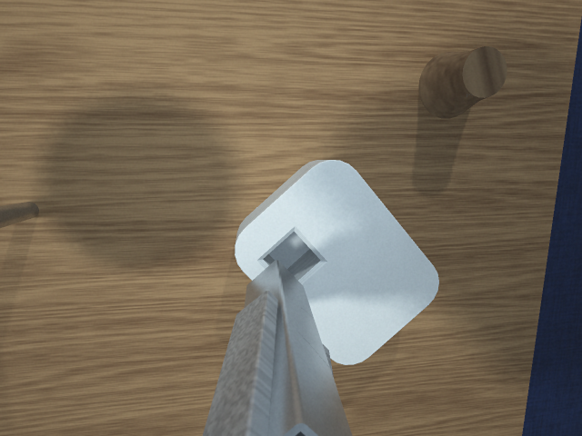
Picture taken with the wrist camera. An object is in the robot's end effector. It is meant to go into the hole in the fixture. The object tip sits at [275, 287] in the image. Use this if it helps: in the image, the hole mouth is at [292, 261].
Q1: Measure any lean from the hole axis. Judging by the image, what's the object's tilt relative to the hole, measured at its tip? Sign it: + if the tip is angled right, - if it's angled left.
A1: 2°
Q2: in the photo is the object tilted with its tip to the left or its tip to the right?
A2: right
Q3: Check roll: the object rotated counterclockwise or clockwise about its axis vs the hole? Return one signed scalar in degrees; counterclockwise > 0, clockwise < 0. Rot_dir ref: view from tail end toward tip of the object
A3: 0
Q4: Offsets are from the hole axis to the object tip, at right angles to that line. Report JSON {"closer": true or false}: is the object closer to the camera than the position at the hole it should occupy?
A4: {"closer": false}
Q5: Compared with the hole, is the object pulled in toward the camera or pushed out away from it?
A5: Pushed out
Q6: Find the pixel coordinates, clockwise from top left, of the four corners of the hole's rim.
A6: [262, 260], [294, 232], [321, 261], [290, 289]
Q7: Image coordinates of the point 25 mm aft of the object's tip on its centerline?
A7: [279, 322]
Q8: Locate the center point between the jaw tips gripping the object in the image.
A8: [283, 330]
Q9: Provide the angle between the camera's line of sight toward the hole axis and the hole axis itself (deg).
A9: 20
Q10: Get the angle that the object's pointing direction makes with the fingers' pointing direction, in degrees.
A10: 8
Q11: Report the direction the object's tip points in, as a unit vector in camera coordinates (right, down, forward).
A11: [-0.09, -0.18, 0.98]
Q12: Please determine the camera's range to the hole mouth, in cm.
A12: 11.8 cm
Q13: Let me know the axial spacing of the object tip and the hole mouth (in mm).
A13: 4.9
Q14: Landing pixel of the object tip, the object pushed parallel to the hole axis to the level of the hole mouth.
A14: [274, 282]
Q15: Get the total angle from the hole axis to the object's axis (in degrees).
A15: 2
